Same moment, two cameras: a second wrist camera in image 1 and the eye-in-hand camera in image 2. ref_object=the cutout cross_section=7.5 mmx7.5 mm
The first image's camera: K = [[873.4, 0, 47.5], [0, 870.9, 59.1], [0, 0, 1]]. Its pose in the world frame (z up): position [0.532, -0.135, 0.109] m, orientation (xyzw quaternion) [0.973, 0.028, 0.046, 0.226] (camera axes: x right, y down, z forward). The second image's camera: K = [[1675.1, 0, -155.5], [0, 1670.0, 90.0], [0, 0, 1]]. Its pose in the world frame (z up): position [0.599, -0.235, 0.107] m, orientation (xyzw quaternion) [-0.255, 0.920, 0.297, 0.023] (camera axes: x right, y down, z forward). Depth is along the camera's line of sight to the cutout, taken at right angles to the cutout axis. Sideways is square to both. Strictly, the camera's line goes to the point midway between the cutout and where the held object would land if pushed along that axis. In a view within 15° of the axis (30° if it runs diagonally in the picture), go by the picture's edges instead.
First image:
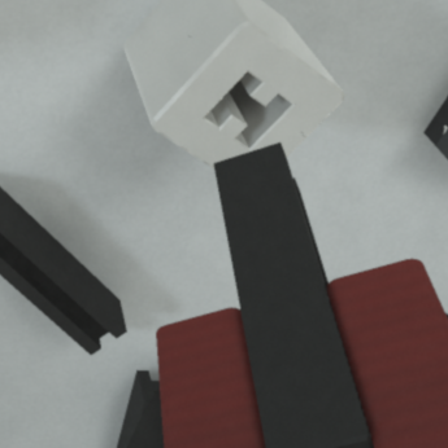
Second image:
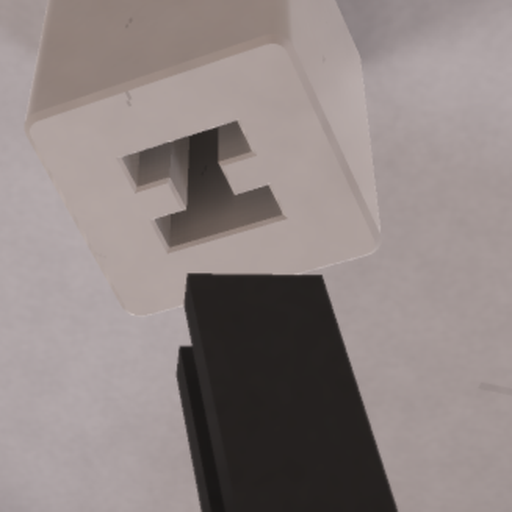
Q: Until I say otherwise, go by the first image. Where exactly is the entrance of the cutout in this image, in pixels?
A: [249, 111]
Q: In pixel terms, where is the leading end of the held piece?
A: [256, 176]
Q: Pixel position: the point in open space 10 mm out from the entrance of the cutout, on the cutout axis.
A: [275, 157]
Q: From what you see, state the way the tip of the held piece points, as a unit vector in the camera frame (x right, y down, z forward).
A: [0.05, -0.52, 0.85]
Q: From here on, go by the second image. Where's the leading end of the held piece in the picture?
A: [246, 323]
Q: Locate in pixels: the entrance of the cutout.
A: [202, 188]
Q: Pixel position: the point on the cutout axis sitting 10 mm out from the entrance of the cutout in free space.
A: [198, 291]
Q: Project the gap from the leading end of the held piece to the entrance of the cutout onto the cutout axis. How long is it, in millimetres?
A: 12 mm
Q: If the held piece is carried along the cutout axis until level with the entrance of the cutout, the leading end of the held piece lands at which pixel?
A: [245, 195]
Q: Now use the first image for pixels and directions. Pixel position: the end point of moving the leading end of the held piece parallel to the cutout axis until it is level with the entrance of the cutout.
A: [227, 119]
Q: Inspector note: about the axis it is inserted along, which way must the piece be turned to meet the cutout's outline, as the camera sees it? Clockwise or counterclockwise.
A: counterclockwise
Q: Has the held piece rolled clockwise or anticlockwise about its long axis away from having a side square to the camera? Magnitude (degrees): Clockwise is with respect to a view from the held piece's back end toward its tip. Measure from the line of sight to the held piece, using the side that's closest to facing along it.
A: anticlockwise, 7°
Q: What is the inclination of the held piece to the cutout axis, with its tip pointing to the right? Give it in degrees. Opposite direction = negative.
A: +9
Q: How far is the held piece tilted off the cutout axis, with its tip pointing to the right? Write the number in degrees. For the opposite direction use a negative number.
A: +9
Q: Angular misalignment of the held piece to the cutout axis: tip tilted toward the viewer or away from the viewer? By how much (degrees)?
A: toward, 1°
